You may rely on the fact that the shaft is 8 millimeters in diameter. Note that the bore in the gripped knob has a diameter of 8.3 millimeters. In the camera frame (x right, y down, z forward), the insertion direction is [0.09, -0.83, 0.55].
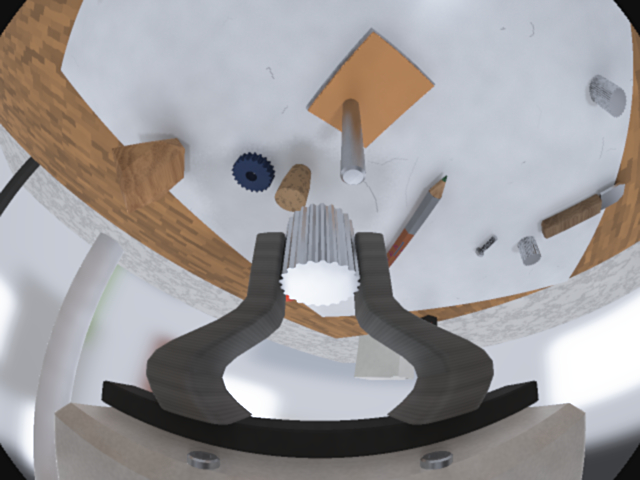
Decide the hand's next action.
Tilt the gripped knob's back end 5° left and 11° farther from the camera, pivoting on its leading end. Move the gripped knob 0.0087 m right and 0.0050 m closer to the camera. Then push it straight on.
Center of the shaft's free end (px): (353,177)
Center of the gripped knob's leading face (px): (319,229)
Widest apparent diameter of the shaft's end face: 20 px
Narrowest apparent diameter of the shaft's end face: 15 px
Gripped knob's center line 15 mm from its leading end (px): (319,273)
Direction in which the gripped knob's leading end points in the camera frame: [0.00, -0.71, 0.70]
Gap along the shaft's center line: 0.0168 m
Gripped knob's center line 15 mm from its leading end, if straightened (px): (314,279)
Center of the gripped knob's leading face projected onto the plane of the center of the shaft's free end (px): (324,187)
